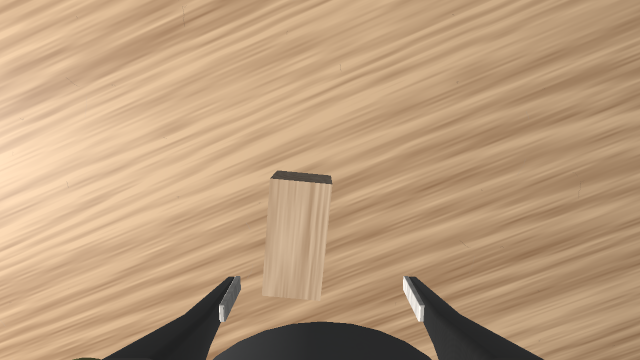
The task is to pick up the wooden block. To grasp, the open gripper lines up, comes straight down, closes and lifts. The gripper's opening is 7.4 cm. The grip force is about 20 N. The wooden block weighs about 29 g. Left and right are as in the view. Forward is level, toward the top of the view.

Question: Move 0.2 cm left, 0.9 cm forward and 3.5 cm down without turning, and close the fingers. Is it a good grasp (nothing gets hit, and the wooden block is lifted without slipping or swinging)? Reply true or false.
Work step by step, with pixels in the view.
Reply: Open fingertips: (252, 235) and (384, 235)
Their height above the table: 0.6 cm
Way in: clear.
The fingers overlap it by 2.0 cm from their tips.
Width at the pads: 2.9 cm
Once gripped, the pads press on it head-on.
Weight: about 29 g
Center of mass: (297, 232), 0.4 cm horizontally from the middle of where it's gripped
The pads can hold that.
Answer: true

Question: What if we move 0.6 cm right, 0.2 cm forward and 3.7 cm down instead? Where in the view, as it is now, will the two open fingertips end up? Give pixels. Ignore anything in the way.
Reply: (267, 247) and (397, 247)

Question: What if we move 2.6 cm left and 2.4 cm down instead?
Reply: (203, 259) and (342, 259)

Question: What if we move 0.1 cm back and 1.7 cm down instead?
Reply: (249, 267) and (394, 267)
